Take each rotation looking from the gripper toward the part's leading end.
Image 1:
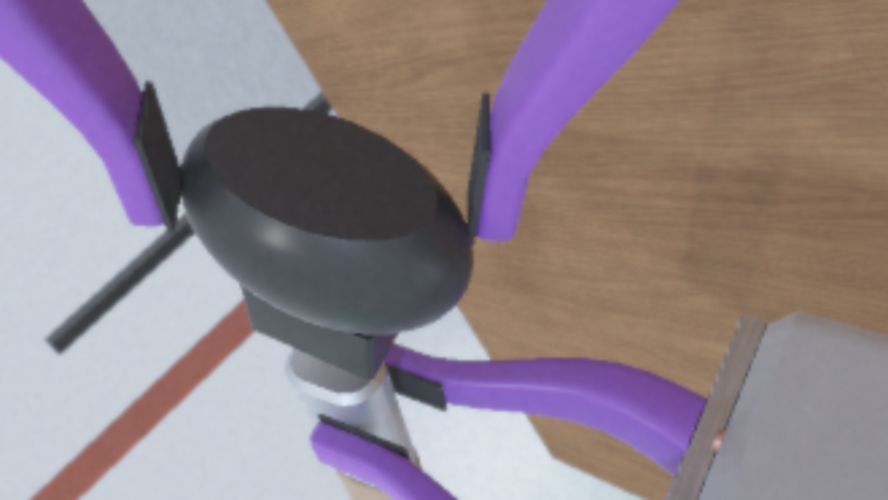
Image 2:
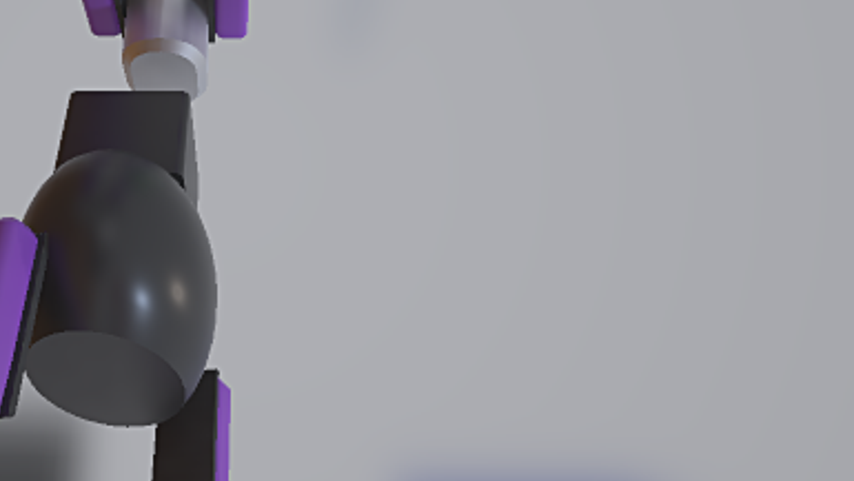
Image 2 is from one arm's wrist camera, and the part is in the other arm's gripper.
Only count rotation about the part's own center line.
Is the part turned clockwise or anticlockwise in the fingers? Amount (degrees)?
Clockwise, 23.0 degrees

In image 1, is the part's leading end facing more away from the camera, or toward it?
Away

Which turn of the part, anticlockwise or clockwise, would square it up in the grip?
Anticlockwise

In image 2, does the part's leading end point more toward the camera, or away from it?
Away
